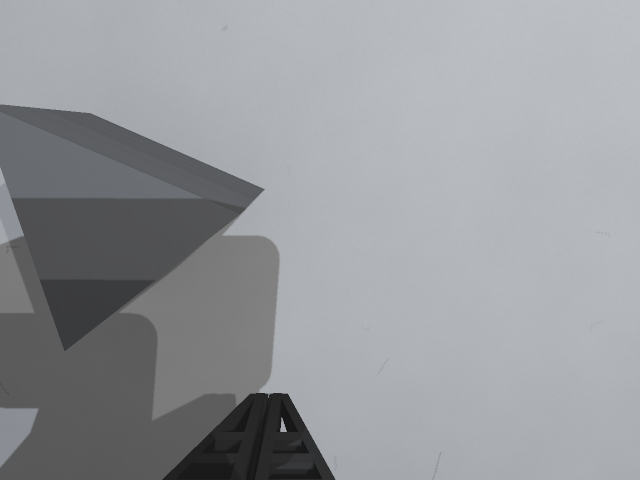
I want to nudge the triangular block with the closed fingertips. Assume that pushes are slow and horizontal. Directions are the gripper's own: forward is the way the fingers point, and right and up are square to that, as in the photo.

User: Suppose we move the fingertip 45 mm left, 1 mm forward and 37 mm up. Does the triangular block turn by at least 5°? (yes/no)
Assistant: yes
